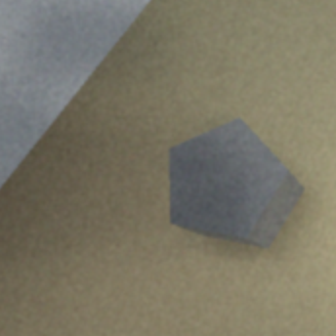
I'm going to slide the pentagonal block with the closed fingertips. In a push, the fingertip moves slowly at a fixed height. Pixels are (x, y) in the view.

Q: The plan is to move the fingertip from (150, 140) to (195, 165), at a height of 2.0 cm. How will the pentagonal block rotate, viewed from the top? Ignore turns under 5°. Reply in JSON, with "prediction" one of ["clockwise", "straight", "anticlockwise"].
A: {"prediction": "straight"}

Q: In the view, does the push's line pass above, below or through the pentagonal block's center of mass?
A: Through it

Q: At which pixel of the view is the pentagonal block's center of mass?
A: (235, 187)
